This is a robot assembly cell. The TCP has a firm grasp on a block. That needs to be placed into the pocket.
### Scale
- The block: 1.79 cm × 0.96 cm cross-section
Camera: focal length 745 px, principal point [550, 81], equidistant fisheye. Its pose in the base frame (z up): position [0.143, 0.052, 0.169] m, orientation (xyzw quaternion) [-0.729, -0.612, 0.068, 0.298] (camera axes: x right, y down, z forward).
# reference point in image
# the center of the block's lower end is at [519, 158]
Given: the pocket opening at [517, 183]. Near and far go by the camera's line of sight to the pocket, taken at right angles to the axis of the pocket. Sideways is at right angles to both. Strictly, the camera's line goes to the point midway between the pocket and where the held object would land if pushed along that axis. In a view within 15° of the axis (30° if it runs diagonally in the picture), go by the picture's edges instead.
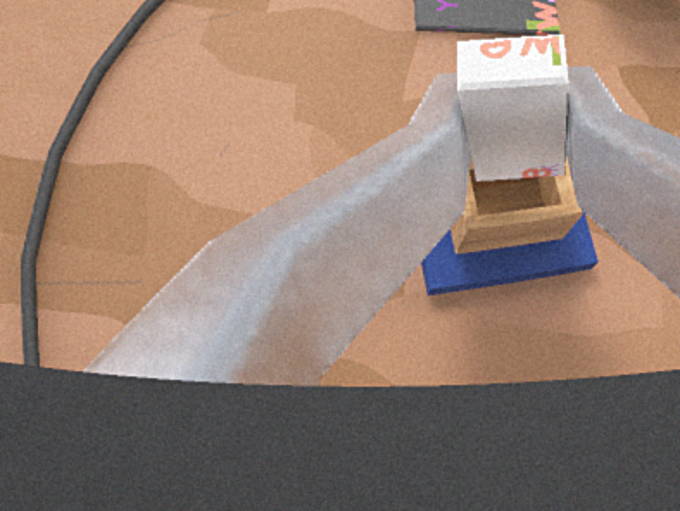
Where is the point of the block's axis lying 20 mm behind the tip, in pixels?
[515, 109]
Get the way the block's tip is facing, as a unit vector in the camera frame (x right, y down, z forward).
[0.00, 0.53, 0.85]
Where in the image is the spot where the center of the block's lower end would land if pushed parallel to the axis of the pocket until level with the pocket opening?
[506, 183]
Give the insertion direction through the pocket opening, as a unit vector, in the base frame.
[0.00, 0.00, -1.00]
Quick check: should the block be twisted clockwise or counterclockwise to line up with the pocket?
counterclockwise
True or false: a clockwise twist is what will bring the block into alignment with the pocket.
False
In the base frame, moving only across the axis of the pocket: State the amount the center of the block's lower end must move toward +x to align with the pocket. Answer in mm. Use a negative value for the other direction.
0.4
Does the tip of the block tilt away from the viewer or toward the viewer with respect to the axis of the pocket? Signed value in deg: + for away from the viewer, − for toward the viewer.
7
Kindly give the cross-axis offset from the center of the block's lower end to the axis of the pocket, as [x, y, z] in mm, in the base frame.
[0.4, 2.5, 0.0]
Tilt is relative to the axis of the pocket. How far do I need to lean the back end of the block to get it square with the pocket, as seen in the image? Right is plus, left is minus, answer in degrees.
14°
